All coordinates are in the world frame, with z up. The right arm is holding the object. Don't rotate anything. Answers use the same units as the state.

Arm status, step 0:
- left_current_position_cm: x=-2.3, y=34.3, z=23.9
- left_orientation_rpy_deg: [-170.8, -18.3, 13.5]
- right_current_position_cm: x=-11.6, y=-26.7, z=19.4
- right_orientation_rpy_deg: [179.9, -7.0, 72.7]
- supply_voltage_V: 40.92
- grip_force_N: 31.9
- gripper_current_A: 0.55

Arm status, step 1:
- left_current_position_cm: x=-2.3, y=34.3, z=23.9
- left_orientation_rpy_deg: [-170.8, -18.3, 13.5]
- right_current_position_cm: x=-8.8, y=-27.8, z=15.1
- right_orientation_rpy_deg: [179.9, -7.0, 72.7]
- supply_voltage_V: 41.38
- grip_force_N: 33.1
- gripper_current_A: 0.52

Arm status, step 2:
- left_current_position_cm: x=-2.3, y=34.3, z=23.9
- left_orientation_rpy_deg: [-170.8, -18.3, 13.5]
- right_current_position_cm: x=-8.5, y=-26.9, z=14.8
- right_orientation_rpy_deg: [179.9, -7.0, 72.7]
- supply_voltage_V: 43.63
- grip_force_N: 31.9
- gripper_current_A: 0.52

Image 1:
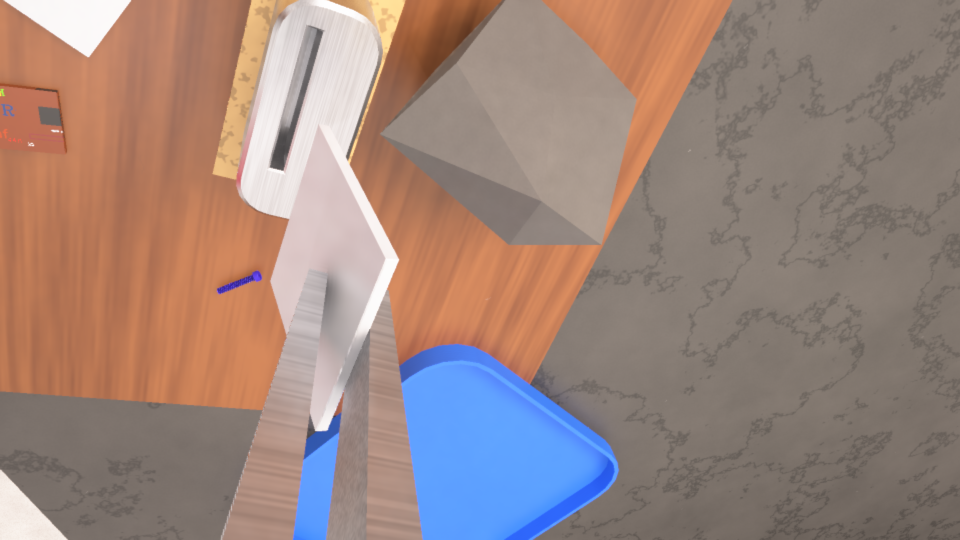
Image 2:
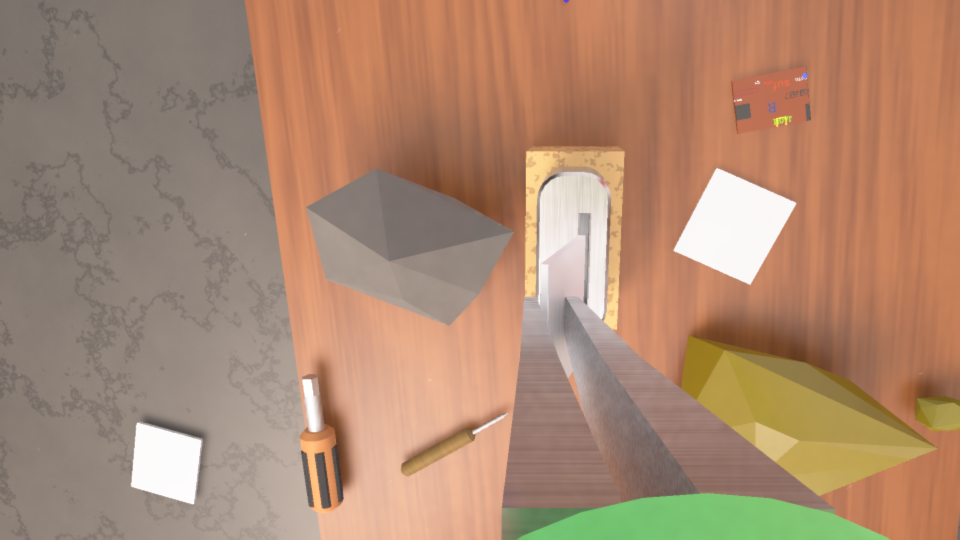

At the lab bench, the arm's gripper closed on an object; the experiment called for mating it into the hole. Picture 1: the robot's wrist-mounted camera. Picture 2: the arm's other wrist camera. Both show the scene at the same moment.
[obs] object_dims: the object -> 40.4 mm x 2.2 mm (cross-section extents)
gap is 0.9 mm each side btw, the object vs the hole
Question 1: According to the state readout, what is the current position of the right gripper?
x=-8.5, y=-26.9, z=14.8

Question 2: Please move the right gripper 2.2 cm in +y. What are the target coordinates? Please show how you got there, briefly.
Now at x=-8.5, y=-26.9, z=14.8
Move by x=0.0, y=2.2, z=0.0
x: -8.5 + 0.0 = -8.5
y: -26.9 + 2.2 = -24.7
z: 14.8 + 0.0 = 14.8
Answer: x=-8.5, y=-24.7, z=14.8
